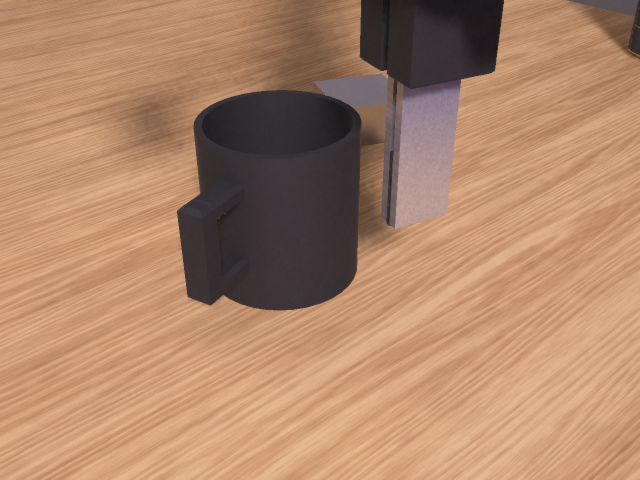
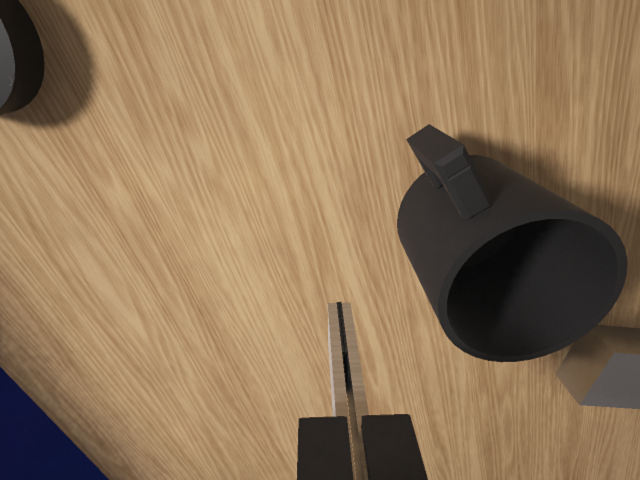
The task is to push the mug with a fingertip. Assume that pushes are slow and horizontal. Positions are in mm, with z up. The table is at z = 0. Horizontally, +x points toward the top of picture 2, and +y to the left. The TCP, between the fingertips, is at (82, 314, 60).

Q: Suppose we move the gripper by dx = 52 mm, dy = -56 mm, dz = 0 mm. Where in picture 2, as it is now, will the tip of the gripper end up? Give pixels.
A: (483, 215)

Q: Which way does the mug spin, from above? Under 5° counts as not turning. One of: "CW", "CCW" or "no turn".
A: CW
